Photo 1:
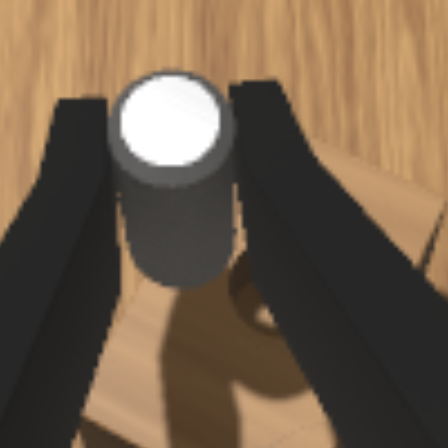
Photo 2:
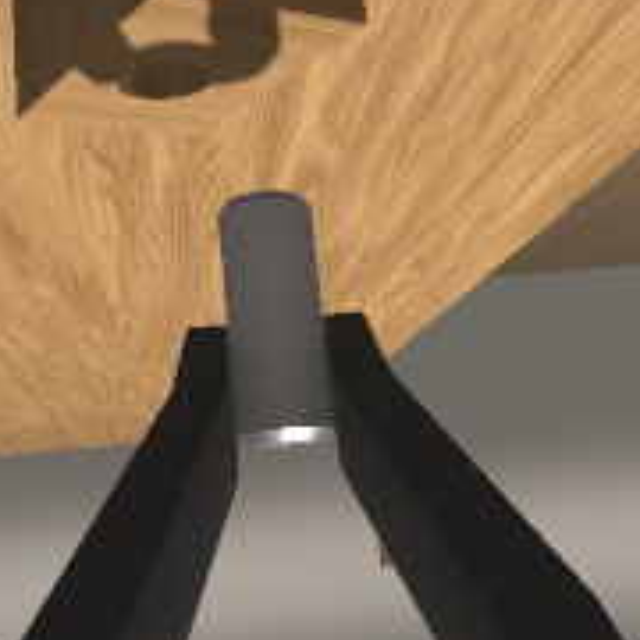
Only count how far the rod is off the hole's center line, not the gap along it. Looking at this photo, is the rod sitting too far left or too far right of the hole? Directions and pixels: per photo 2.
It's sitting too far right.
